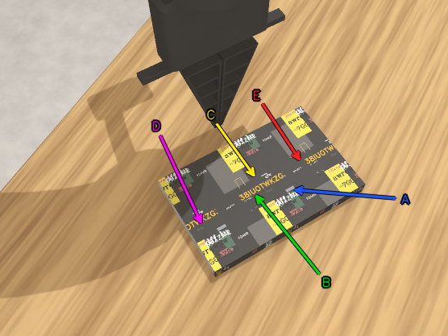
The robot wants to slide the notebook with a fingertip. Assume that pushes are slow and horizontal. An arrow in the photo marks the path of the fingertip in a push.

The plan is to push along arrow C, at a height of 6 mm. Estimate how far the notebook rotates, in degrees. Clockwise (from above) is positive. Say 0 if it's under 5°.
0
